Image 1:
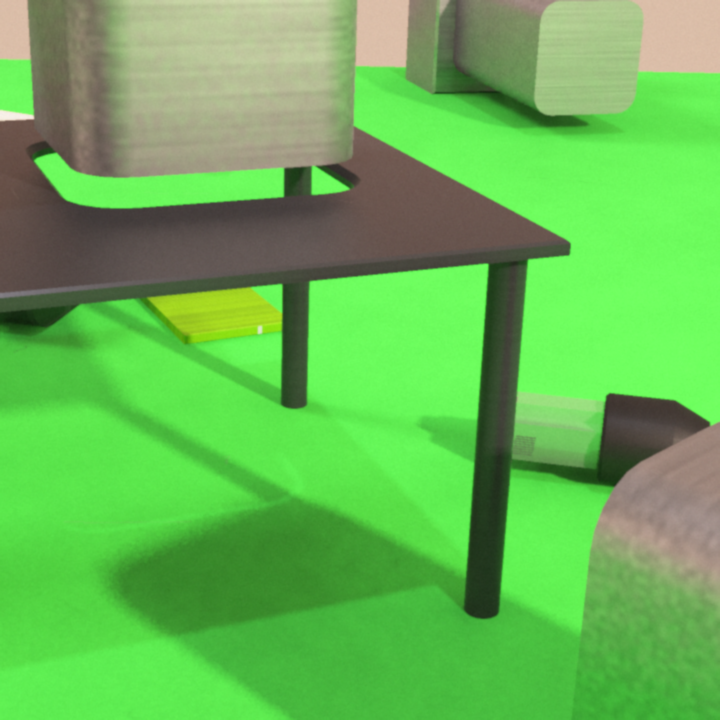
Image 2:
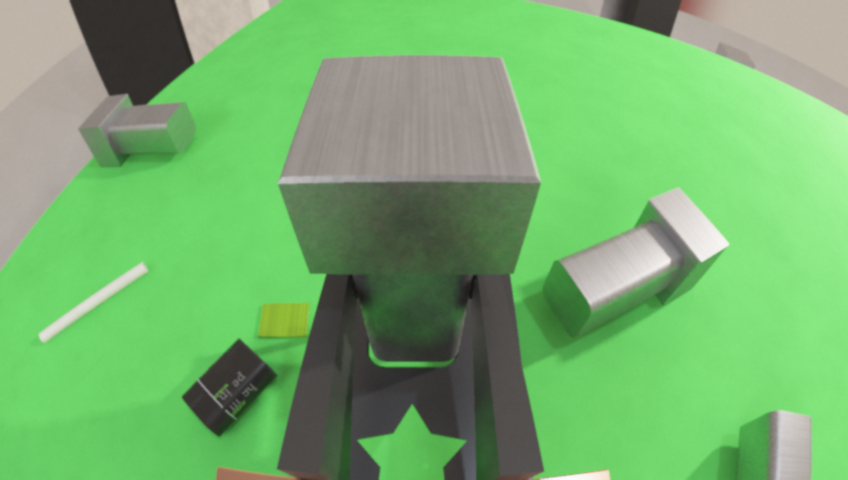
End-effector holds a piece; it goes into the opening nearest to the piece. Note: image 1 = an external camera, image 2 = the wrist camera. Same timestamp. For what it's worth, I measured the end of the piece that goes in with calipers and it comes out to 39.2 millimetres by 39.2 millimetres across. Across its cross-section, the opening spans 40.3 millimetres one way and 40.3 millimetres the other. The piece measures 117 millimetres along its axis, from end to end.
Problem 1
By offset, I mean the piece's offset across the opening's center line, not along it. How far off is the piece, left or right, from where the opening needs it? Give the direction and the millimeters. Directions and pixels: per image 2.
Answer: 1.1 mm right

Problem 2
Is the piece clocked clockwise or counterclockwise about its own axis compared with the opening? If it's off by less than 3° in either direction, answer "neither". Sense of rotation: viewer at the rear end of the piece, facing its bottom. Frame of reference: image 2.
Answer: neither
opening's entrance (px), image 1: [188, 163]
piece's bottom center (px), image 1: [189, 139]
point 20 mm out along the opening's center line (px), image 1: [186, 23]
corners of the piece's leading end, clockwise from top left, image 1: [25, 118], [272, 106], [368, 162], [81, 181]
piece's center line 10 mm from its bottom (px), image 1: [188, 68]
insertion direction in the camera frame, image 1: [-0.03, 0.93, 0.37]
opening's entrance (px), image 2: [412, 326]
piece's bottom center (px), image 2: [415, 322]
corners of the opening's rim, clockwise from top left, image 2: [372, 289], [453, 289], [457, 365], [367, 365]
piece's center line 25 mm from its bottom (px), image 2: [414, 295]
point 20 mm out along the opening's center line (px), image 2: [412, 305]
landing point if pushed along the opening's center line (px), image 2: [415, 326]
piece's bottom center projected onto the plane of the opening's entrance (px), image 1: [189, 165]
